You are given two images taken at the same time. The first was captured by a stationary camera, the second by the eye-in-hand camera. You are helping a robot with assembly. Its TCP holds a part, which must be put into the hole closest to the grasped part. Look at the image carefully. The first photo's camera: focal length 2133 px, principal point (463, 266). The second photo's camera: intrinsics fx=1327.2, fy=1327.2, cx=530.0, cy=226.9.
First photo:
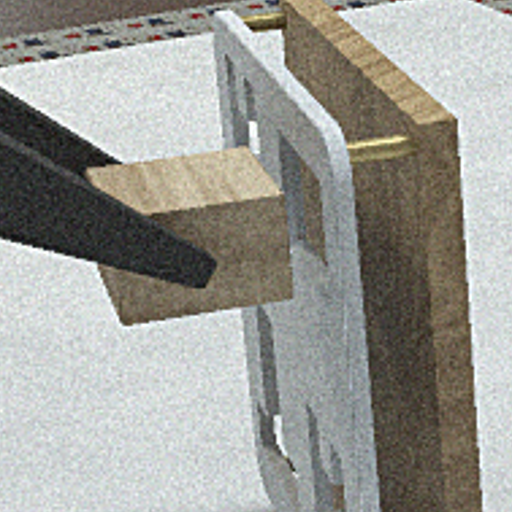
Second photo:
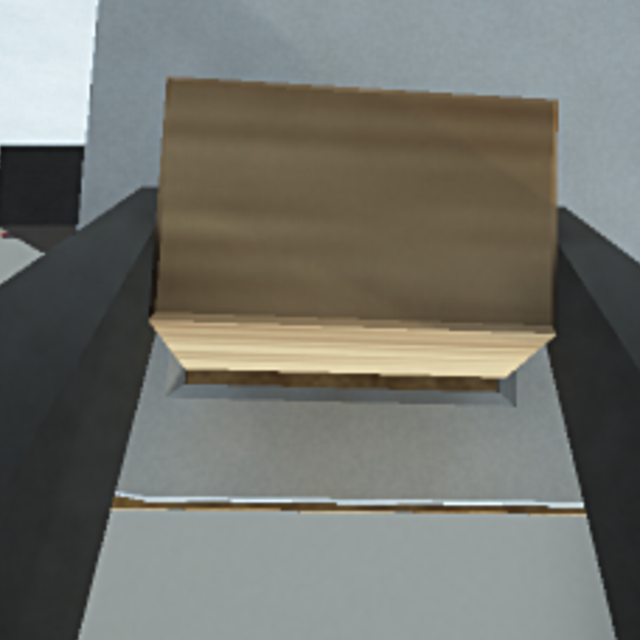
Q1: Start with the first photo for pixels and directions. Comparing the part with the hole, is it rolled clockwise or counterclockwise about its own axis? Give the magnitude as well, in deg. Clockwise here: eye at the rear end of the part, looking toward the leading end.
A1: 0°
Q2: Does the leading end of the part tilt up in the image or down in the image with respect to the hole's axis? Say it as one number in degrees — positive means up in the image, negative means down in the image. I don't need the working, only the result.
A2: 0
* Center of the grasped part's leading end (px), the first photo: (271, 220)
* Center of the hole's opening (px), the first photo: (303, 215)
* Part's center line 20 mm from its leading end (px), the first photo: (183, 233)
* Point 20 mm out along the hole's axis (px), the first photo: (215, 228)
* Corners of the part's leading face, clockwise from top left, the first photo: (250, 149), (285, 195), (294, 295), (259, 242)
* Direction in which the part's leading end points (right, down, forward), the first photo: [0.96, -0.15, 0.25]
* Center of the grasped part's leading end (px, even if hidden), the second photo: (351, 277)
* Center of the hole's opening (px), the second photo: (348, 288)
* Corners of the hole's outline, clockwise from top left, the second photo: (196, 185), (503, 200), (501, 390), (182, 382)
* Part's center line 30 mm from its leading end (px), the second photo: (359, 222)
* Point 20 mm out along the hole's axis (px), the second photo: (353, 257)
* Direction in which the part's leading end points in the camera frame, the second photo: [-0.16, 0.23, 0.96]
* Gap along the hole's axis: 7.2 mm
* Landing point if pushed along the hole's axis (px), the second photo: (350, 287)
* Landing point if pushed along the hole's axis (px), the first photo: (302, 215)
